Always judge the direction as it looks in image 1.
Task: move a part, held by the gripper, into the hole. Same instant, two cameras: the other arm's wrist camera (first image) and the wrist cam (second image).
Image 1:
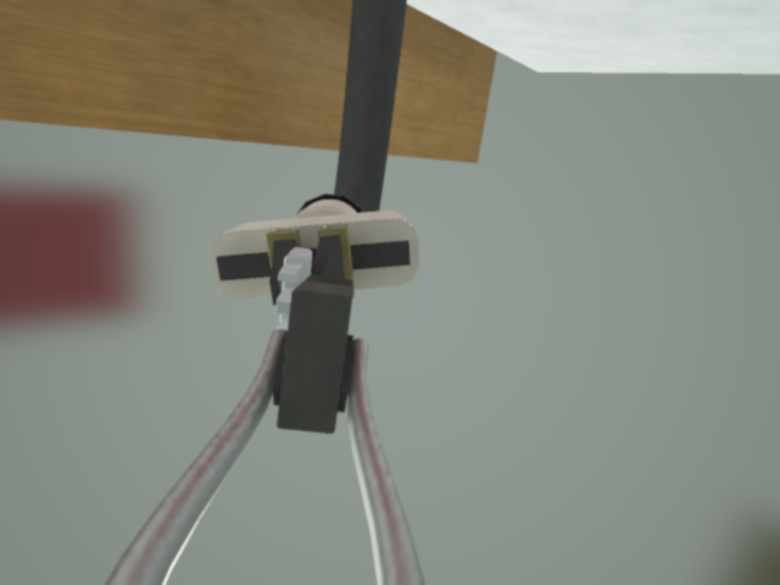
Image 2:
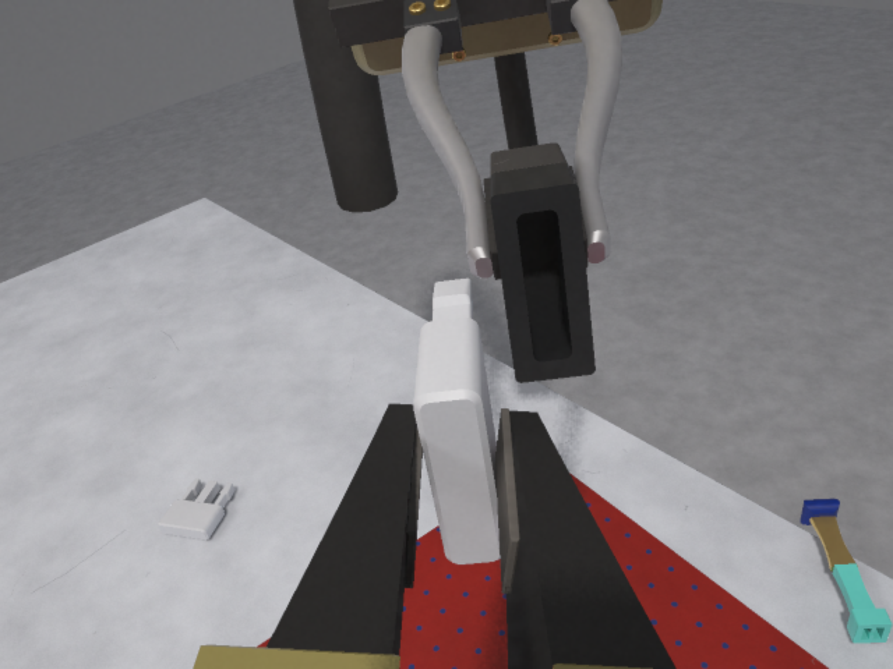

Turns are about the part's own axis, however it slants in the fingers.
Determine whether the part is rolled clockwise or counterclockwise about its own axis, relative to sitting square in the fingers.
Clockwise
